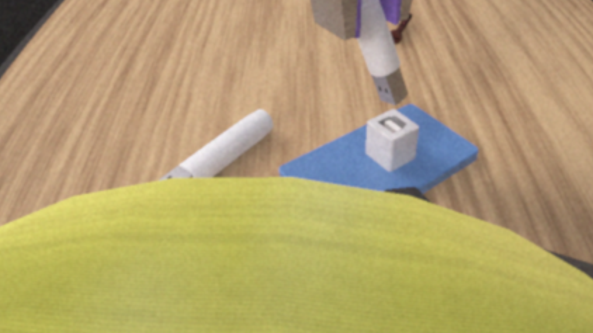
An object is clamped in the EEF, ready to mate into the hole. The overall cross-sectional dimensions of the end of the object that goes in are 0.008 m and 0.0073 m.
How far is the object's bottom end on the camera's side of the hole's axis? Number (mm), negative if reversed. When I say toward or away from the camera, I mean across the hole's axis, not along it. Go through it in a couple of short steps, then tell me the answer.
Tip at (395, 97), hole at (393, 123)
Gap along the axis ≈ 9.7 mm
Pushed straight in, it lands at (393, 120)
Its miss has a component of 3.3 px away from the camera
Scale that way ≈ 1.7 px/mm
Offset = 3.3 / 1.7 = 1.9 mm
=> -1.9
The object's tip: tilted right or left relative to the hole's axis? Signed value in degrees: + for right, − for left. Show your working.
Tip at (395, 97)
30 mm back along its center line: (368, 20)
If it were straight, that would be at (402, 19)
The difference has a component of 33.8 px left
At about 3.18 px/mm, that's 33.8 / 3.18 = 10.6 mm
Its top leans asin(10.6 / 30) = 21° that way, so its tip points right
=> 21
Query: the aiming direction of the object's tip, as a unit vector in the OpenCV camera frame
[0.33, 0.76, 0.55]
